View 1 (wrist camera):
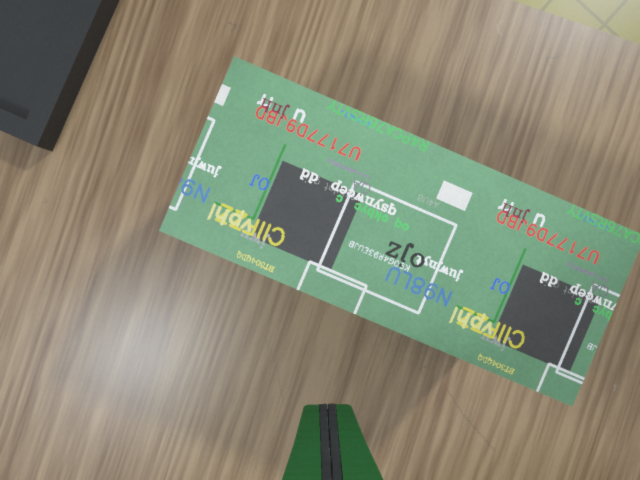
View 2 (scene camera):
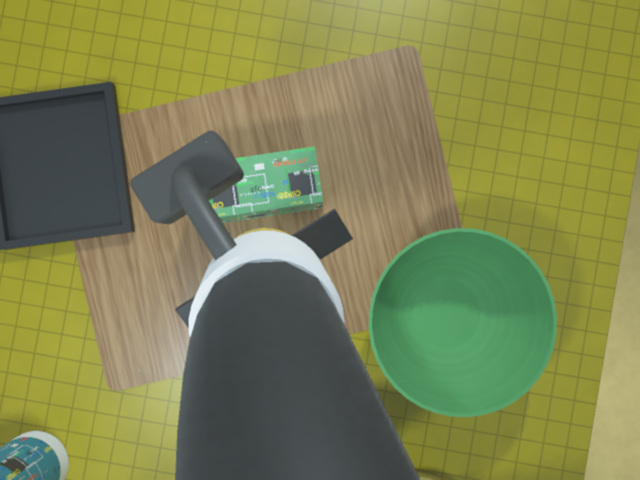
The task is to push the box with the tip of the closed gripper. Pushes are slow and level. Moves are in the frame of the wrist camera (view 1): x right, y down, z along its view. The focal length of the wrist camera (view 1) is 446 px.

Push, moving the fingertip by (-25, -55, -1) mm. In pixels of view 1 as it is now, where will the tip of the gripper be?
(235, 211)

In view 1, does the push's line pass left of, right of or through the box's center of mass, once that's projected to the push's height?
Left of it

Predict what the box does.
It slides, and turns clockwise by about 15° (seen from above).
